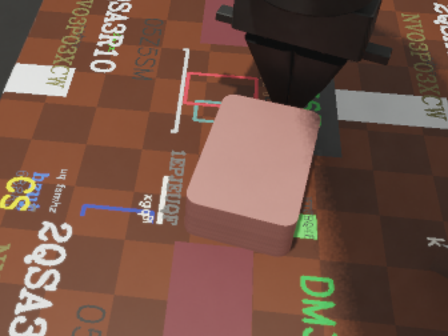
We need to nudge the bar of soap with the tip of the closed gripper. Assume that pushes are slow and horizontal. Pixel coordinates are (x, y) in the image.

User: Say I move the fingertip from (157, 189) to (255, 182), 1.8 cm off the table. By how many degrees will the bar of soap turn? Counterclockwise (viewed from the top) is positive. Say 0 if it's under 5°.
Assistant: 34
